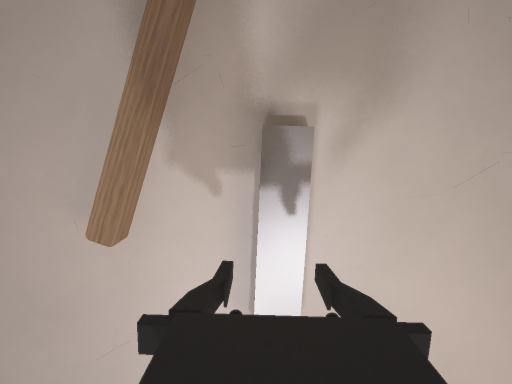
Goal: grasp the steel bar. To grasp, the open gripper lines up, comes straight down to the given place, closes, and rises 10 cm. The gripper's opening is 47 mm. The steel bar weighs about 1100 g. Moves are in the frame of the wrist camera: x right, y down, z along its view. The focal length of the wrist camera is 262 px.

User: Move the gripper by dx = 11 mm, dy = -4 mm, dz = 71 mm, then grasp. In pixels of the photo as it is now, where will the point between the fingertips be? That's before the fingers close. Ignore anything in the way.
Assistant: [280, 240]

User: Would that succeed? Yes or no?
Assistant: Yes
